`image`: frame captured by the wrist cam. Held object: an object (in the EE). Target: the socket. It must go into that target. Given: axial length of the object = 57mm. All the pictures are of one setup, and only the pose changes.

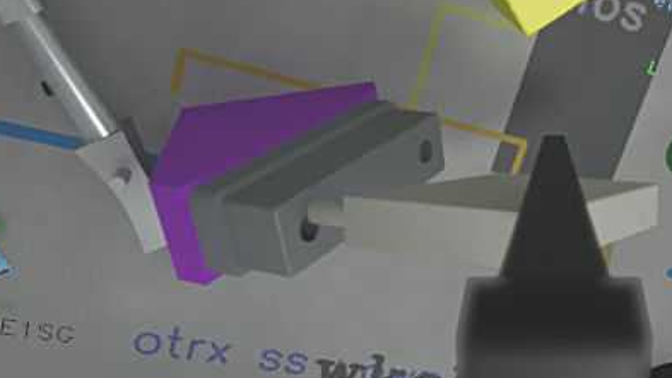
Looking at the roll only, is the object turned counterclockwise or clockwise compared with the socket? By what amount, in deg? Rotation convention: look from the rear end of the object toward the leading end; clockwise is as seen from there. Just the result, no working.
clockwise, 17.5 degrees
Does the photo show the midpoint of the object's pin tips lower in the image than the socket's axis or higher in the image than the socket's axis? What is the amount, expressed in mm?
lower, 2.8 mm
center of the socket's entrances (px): x=373, y=186

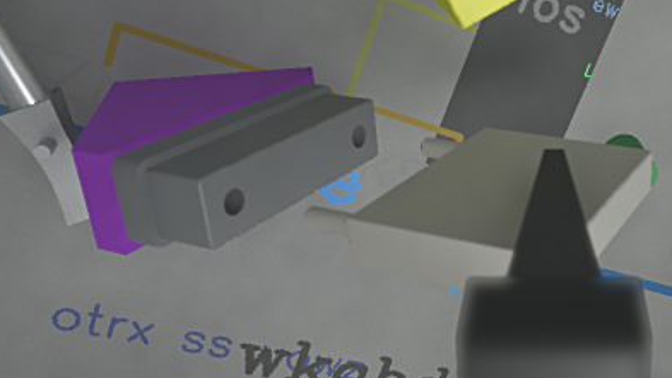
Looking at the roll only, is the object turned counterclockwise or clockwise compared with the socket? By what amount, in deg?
0.0 degrees
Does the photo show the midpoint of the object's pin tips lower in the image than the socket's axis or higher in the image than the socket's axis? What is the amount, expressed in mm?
0.0 mm
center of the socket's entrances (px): x=302, y=166

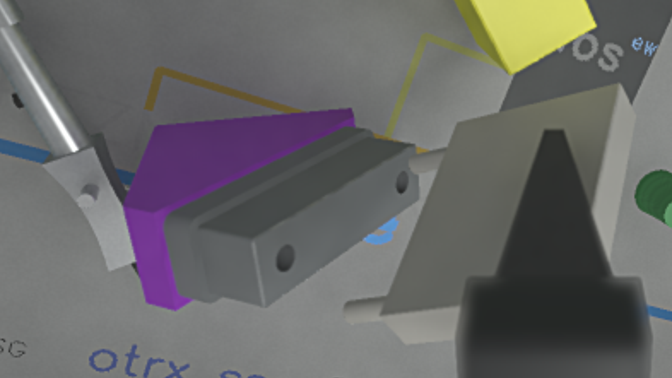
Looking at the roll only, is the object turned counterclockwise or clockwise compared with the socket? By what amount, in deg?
counterclockwise, 25.0 degrees
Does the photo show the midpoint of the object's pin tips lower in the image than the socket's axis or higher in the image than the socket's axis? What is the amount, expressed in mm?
lower, 2.2 mm
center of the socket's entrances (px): x=349, y=216

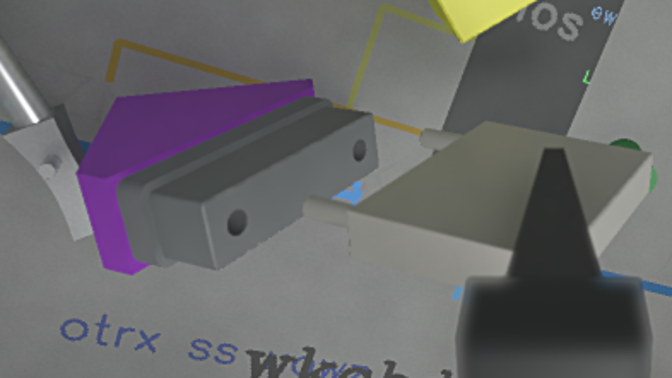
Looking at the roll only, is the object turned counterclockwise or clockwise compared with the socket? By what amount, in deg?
clockwise, 1.4 degrees
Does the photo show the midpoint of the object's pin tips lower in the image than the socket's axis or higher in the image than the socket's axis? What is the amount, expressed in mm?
higher, 6.1 mm
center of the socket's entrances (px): x=304, y=183
